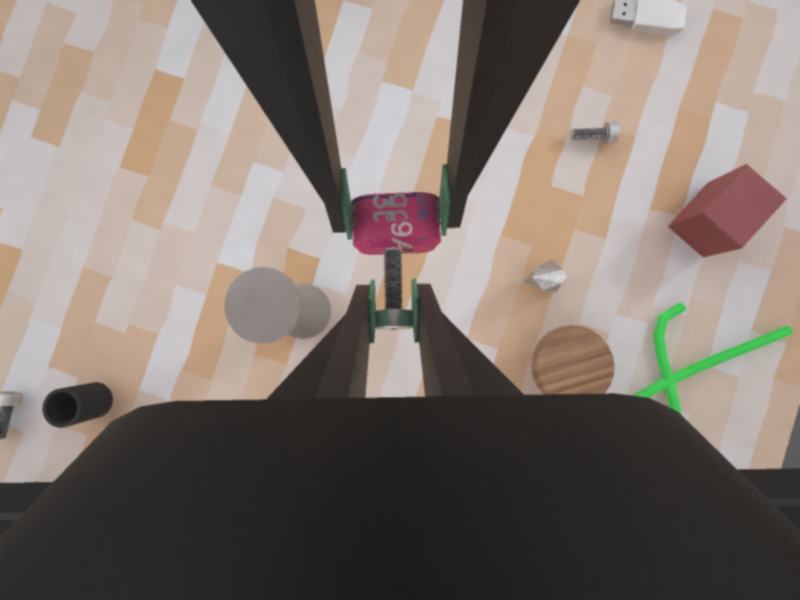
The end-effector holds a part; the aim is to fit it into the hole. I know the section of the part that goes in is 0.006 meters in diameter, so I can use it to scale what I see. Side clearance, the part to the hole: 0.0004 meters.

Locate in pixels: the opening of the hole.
(404, 250)
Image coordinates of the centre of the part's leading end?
(392, 249)
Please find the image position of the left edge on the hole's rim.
(393, 251)
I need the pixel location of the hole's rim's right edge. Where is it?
(414, 250)
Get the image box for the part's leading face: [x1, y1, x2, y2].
[383, 247, 402, 251]
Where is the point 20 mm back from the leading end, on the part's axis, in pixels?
(393, 314)
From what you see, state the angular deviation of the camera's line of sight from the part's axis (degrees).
78°
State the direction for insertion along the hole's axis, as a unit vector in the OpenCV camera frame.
[-0.04, -0.99, 0.12]
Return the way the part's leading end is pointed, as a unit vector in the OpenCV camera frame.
[-0.02, -0.99, 0.12]
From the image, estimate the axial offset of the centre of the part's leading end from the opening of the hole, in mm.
1.3 mm
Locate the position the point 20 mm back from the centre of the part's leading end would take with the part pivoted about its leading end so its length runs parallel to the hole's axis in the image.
(395, 314)
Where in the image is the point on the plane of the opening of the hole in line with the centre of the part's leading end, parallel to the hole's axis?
(392, 245)
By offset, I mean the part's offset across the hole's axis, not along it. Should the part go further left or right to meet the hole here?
right
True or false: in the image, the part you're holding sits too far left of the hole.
True
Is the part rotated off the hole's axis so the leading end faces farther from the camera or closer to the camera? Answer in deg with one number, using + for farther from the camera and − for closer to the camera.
0
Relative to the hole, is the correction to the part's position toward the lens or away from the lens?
Away from the lens
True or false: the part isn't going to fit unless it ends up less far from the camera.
False
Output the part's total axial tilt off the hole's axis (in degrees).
1°
